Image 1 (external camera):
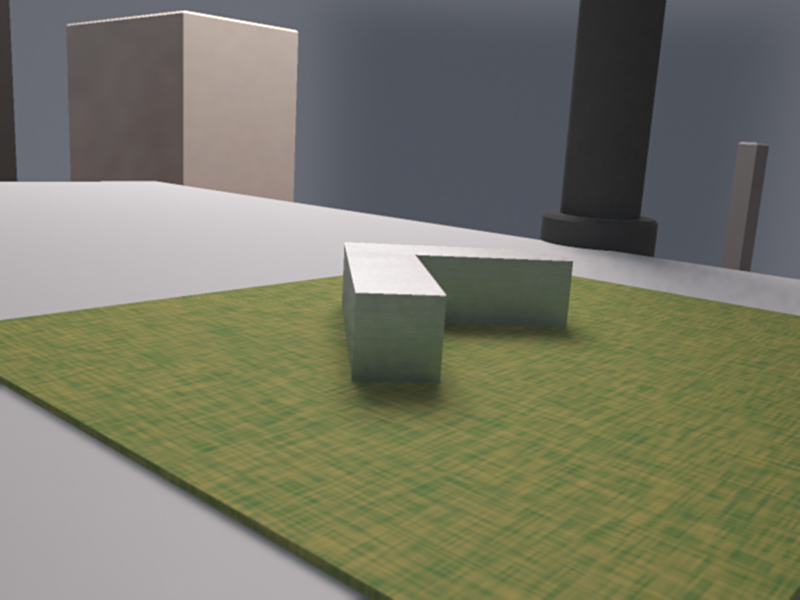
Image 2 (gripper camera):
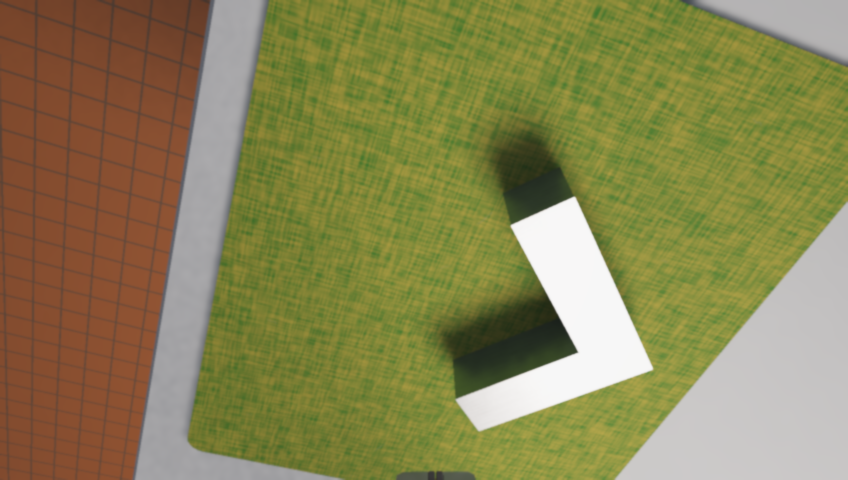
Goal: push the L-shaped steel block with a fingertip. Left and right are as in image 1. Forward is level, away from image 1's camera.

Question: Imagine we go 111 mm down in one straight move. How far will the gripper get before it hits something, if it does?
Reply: All the way
